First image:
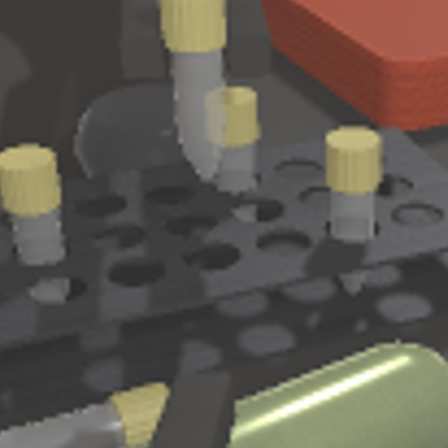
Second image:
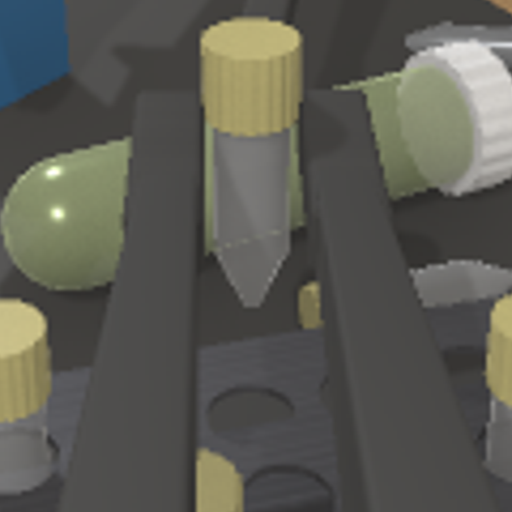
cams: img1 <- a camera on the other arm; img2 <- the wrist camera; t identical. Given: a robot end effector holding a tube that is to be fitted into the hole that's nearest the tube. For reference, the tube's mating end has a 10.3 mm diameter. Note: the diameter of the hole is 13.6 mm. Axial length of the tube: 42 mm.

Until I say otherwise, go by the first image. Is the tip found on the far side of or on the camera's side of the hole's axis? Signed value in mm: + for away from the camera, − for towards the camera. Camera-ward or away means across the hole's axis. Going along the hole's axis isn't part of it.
-0.8
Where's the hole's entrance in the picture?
(212, 256)
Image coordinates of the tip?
(205, 178)
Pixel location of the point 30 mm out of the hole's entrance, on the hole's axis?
(202, 136)
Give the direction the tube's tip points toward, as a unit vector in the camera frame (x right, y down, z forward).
[-0.02, 0.82, 0.58]
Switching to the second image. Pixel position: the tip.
(251, 301)
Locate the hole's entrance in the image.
(251, 414)
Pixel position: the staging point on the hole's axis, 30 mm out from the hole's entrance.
(251, 248)
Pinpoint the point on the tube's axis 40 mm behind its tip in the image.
(251, 51)
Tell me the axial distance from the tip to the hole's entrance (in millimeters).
20.3 mm
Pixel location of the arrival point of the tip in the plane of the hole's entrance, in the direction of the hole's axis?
(251, 411)
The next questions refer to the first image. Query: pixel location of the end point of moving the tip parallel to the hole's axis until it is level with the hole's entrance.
(212, 257)
